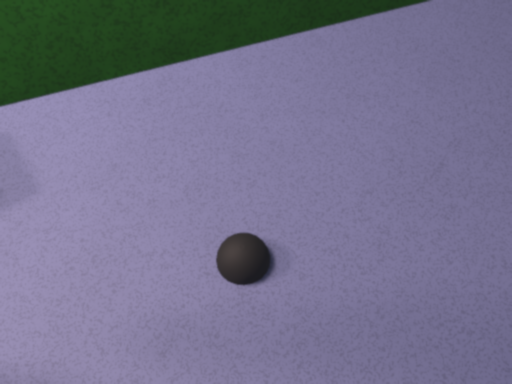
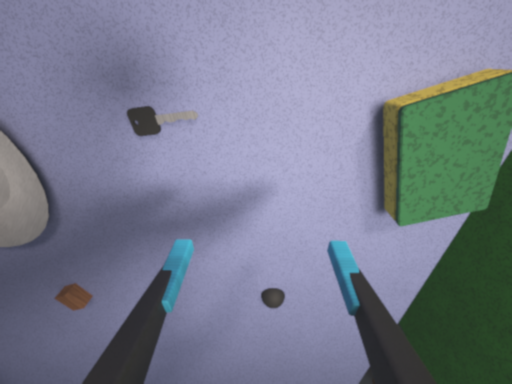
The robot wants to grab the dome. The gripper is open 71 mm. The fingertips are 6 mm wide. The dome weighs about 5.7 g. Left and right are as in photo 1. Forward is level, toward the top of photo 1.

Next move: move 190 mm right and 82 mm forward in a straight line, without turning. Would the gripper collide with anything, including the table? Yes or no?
No
